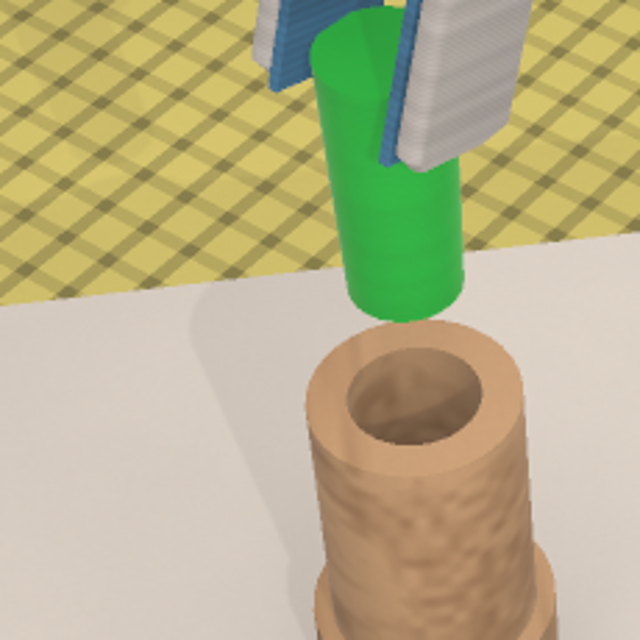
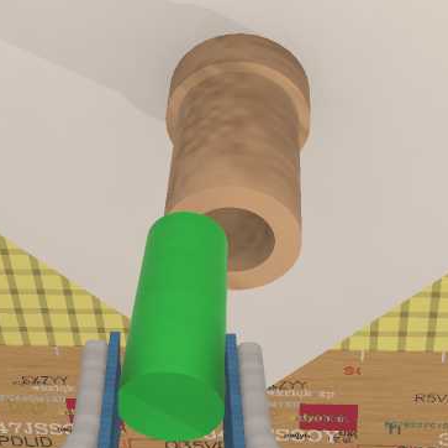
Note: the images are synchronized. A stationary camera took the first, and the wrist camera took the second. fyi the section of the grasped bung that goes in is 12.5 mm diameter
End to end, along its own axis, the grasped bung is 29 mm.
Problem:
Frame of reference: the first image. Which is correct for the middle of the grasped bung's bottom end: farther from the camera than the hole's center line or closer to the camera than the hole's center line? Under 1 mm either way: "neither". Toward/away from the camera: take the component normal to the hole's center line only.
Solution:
farther
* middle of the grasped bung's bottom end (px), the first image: (405, 280)
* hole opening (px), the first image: (414, 395)
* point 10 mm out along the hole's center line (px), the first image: (407, 323)
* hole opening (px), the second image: (231, 240)
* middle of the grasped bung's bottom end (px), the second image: (187, 242)
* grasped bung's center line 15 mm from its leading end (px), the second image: (179, 319)
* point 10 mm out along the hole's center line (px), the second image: (228, 287)
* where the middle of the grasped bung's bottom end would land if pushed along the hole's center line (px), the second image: (190, 208)
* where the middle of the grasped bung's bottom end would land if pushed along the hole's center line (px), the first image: (410, 333)
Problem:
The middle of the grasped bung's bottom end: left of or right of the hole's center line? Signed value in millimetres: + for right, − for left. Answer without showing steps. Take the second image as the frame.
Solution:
-6.5
